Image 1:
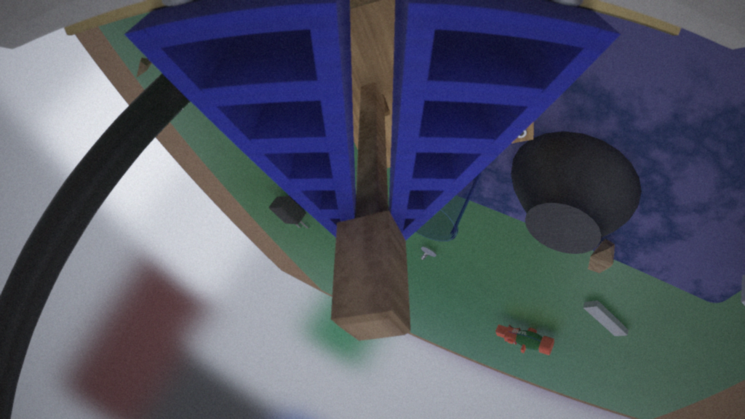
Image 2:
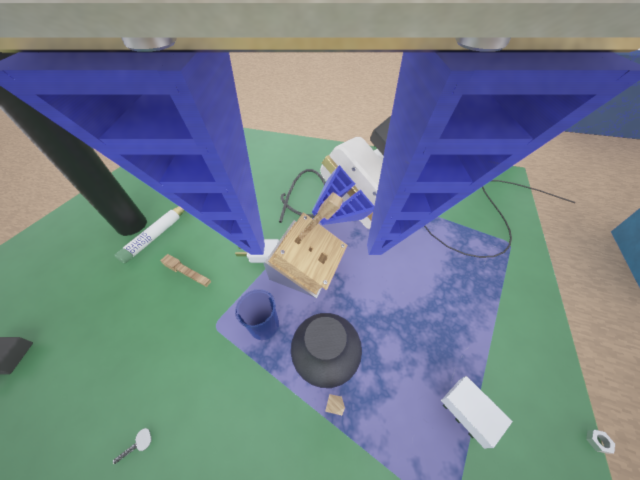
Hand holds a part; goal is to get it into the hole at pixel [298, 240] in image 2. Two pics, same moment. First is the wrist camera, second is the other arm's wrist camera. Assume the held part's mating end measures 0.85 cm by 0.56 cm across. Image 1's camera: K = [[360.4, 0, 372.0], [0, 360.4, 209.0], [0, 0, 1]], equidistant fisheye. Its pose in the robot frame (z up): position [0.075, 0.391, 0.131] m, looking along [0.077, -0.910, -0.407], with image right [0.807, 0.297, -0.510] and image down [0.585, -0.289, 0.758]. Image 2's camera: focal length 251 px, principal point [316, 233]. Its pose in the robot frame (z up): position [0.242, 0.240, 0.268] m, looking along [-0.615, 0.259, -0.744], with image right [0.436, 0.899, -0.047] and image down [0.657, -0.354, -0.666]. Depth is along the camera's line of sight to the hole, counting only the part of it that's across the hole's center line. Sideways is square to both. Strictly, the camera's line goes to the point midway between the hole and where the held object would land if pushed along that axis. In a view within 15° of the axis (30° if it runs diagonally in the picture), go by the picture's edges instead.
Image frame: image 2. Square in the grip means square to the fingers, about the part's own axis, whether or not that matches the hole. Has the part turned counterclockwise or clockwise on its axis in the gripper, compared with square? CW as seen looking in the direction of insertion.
Counterclockwise
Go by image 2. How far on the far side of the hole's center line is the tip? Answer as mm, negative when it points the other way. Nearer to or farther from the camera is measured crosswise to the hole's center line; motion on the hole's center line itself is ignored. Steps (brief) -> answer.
Image 2: tip at [301, 235], hole at [298, 240]
Image 1: tip at [372, 94], hole at [377, 106]
Let g be the gap along the axis, d the offset away from image 2's camera, and s the offset to the right in image 2
s ≈ -1.1 mm
In image 2 it looks 6.2 mm out along the axis: 0.55 g + 0.83 d = 6.2
In image 1 it looks -4.1 mm out along the axis: 0.57 g - 0.82 d - 0.08 s = -4.1
Solving: g = 1.7 mm, d = 6.3 mm
So: 6.3
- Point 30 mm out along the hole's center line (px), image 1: [378, 167]
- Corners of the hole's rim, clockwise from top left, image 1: [364, 97], [383, 93], [390, 115], [372, 119]
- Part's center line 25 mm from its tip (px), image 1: [372, 143]
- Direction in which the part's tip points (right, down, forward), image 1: [0.00, -0.78, 0.62]
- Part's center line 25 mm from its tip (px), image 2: [311, 225]
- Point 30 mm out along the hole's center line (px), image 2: [309, 228]
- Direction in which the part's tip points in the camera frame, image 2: [-0.45, 0.42, 0.79]
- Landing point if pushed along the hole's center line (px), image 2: [301, 236]
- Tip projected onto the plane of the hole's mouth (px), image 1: [372, 91]
